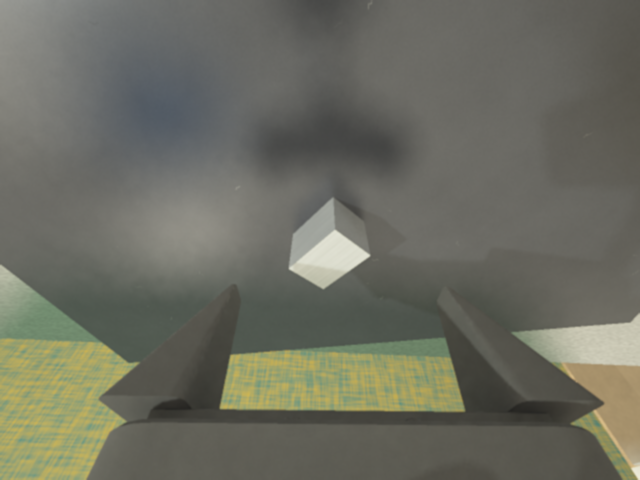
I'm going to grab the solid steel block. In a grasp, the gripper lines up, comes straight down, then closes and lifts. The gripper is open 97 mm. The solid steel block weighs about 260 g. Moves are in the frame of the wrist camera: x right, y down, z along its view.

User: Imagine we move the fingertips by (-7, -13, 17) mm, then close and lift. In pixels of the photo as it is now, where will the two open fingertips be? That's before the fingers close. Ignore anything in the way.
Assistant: (235, 263) and (414, 265)

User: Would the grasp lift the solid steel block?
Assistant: No.
